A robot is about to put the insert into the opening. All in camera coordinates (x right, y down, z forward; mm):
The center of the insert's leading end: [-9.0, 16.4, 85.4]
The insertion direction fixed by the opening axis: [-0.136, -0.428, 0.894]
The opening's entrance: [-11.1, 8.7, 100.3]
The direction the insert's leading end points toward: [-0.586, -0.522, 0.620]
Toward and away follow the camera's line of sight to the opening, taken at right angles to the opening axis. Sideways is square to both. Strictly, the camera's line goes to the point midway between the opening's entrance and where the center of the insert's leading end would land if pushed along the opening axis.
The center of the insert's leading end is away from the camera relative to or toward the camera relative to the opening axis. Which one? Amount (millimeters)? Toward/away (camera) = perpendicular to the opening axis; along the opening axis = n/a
Away, 0.6 mm
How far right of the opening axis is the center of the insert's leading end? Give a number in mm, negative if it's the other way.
-0.2
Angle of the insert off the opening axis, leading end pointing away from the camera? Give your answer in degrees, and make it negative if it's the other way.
-14
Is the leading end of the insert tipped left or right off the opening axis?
Left
